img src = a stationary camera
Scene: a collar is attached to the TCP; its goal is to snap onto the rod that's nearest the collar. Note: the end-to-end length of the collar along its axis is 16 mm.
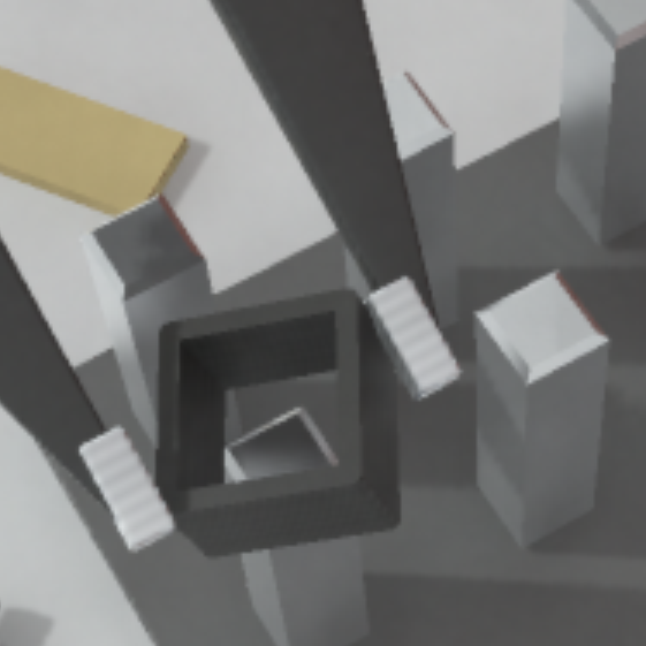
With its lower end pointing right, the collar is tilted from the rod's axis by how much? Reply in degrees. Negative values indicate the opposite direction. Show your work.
Lower end at (300, 449)
10 mm back along its center line: (274, 420)
If it were straight, that would be at (294, 415)
The difference has a component of 21.1 px left
At about 7.34 px/mm, that's 21.1 / 7.34 = 2.9 mm
Its top leans asin(2.9 / 10) = 17° that way, so its lower end points right
Answer: 17
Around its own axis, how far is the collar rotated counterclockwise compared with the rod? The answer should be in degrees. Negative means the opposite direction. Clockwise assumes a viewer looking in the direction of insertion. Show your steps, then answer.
Across its lower end, its midline runs from (204, 465) to (398, 432)
Matched to the rod, that would run from (216, 509) to (384, 388)
So it's rolled about 30° clockwise
Answer: -30
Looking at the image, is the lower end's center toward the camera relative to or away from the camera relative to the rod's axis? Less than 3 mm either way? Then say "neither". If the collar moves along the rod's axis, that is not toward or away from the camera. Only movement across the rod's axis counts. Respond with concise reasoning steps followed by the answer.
Lower end at (300, 449), rod at (282, 460)
Gap along the axis ≈ 4.8 mm
Pushed straight on, it lands at (302, 465)
Its miss has a component of 7.5 px toward the camera
Scale that way ≈ 6.2 px/mm
Offset = 7.5 / 6.2 = 1.2 mm
Answer: neither
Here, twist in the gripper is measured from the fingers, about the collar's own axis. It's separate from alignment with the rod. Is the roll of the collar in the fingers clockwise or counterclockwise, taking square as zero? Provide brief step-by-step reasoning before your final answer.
Across its lower end, its midline runs from (204, 465) to (398, 432)
Square in the fingers, that would run from (217, 510) to (383, 387)
So it's rolled about 30° clockwise
Answer: clockwise
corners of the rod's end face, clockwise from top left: (228, 449), (297, 412), (336, 472), (266, 510)
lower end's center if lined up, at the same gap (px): (279, 445)
